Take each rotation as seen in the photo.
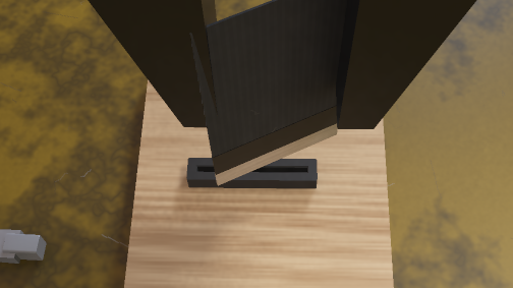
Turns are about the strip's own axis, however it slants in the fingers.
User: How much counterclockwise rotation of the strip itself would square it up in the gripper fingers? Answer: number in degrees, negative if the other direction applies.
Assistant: -27

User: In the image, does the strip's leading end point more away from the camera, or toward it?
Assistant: Away
